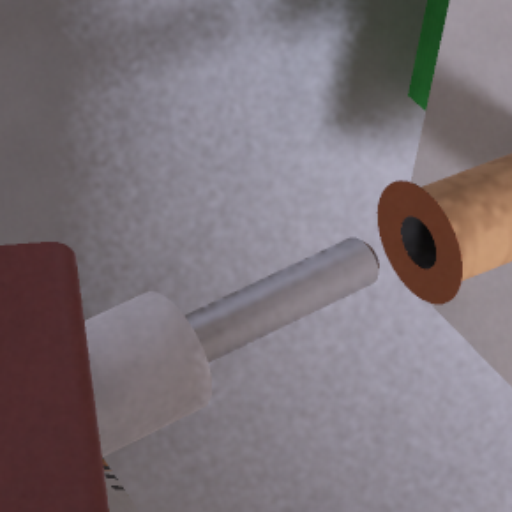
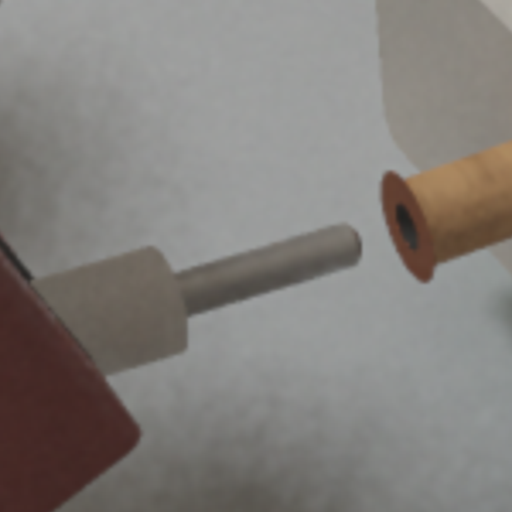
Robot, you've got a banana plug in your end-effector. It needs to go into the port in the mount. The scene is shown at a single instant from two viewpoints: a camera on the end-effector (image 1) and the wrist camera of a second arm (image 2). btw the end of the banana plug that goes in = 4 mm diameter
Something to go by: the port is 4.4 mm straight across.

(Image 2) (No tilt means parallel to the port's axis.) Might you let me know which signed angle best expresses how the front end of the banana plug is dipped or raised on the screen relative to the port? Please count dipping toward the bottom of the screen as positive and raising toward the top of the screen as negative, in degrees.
+3°
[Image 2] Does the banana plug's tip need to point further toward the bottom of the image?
No
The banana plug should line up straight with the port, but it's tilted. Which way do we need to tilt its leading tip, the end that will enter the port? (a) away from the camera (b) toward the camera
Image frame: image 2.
b
